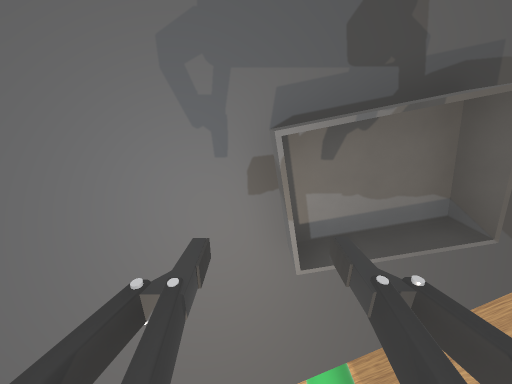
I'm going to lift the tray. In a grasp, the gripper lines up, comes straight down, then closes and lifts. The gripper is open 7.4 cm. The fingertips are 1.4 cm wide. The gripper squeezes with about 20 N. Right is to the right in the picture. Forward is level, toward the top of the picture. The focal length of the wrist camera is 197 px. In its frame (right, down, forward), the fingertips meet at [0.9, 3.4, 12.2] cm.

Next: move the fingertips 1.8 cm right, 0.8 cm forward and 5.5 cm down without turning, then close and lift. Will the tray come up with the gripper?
Yes

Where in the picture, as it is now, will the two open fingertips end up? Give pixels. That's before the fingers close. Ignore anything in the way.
[243, 202] and [328, 201]
